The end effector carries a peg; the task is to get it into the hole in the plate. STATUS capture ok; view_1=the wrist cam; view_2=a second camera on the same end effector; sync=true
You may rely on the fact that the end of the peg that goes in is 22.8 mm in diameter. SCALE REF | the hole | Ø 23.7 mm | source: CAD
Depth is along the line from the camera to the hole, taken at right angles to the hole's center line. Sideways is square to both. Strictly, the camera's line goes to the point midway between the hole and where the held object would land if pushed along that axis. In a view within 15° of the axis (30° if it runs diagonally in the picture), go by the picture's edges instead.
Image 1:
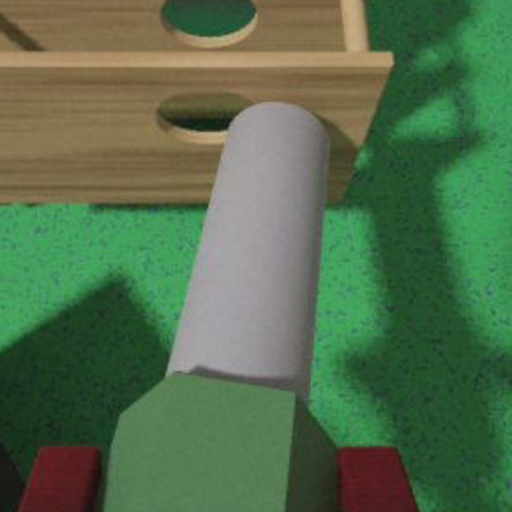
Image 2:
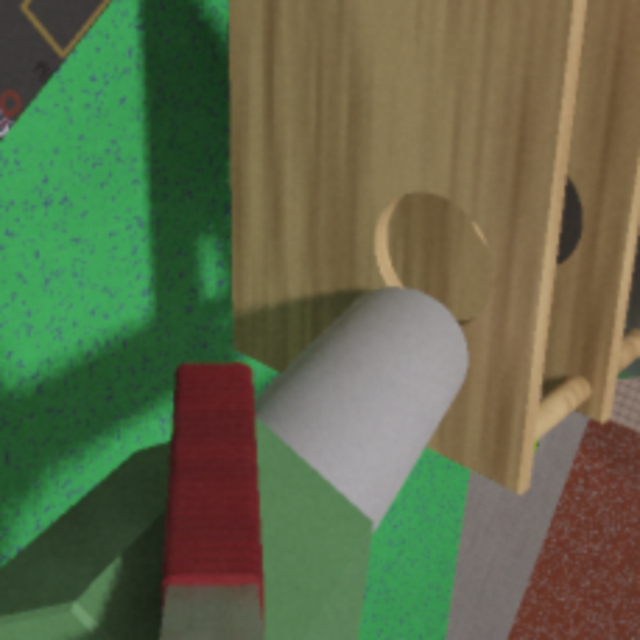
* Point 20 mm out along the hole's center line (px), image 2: [356, 302]
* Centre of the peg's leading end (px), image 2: [400, 351]
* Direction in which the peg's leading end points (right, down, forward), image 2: [0.41, -0.22, 0.89]
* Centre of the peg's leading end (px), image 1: [277, 143]

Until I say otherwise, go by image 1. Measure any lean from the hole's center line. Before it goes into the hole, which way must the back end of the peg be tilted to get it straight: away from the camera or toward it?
The back end must be tilted 21.2° away from the camera.

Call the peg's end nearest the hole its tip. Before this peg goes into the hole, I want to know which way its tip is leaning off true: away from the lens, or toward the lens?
Away from the lens
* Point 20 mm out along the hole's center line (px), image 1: [207, 199]

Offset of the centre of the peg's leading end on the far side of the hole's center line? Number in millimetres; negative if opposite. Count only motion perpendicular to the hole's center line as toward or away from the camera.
+1.8

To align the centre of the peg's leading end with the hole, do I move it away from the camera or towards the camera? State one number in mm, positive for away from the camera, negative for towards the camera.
-1.8
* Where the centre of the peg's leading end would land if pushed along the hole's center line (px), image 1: [276, 121]
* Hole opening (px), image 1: [207, 118]
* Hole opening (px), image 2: [431, 260]
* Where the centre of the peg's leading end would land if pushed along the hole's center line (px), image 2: [420, 338]
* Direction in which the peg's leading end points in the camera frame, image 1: [0.17, -0.66, 0.74]
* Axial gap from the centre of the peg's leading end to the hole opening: 5.8 mm
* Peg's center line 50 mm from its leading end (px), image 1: [246, 331]

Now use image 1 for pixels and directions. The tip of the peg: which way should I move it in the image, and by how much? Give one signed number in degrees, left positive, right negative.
8.8°

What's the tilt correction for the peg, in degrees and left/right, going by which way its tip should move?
8.8° left
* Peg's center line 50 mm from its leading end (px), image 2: [298, 480]
